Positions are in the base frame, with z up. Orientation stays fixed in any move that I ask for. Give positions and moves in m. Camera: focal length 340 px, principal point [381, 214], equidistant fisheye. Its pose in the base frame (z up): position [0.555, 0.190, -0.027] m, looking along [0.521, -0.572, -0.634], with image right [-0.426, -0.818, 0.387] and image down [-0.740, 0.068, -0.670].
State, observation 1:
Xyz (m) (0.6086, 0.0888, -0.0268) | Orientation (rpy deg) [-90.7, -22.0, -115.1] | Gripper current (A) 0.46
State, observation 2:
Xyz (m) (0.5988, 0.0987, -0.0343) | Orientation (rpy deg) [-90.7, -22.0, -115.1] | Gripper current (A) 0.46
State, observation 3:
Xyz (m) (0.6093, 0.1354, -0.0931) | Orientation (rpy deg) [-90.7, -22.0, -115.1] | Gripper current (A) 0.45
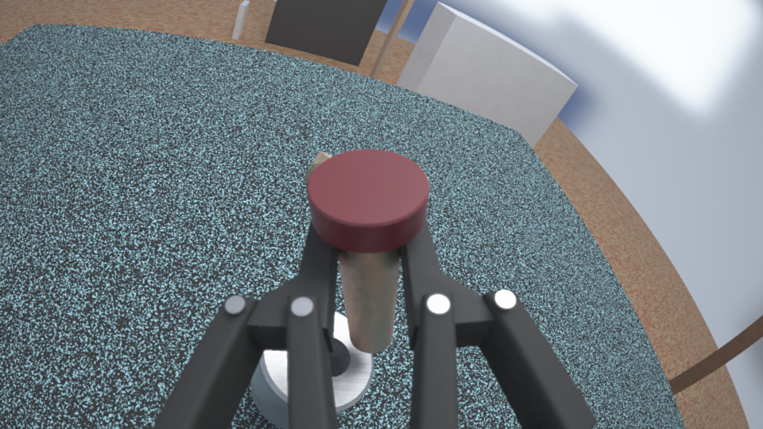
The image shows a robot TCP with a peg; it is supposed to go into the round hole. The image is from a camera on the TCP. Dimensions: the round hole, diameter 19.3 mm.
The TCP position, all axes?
(0.6093, 0.1354, -0.0931)
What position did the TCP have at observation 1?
(0.6086, 0.0888, -0.0268)
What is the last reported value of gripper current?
0.45 A
